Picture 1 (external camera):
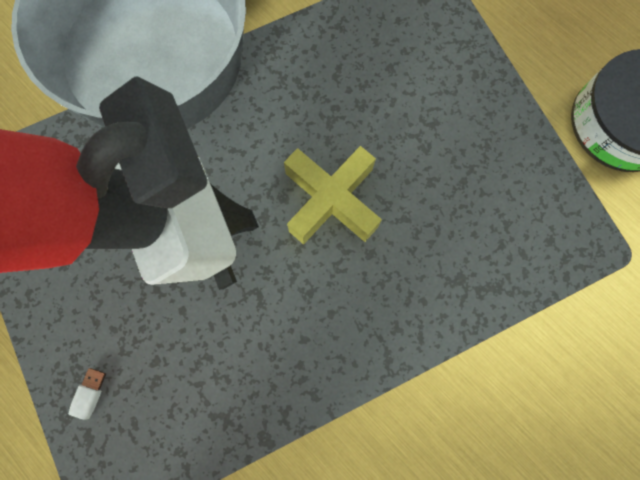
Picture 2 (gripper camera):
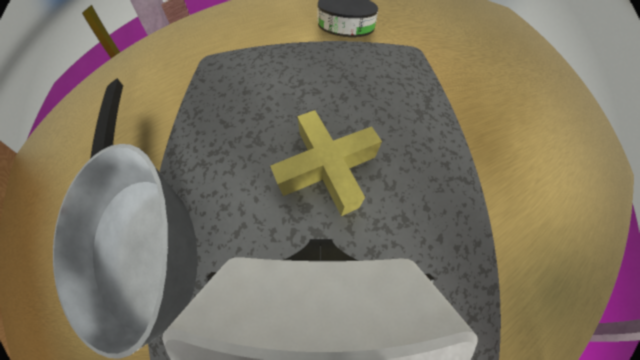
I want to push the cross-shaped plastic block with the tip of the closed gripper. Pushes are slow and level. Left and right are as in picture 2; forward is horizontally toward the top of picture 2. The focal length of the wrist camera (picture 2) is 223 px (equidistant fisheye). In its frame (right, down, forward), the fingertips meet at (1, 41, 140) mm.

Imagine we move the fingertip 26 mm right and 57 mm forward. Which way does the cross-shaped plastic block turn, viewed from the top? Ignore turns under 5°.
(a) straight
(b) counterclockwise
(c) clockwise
b

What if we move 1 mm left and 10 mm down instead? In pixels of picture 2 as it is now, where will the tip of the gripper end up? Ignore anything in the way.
(319, 245)

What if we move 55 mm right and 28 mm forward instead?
(398, 200)

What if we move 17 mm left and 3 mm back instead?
(294, 248)

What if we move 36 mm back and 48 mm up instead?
(321, 310)
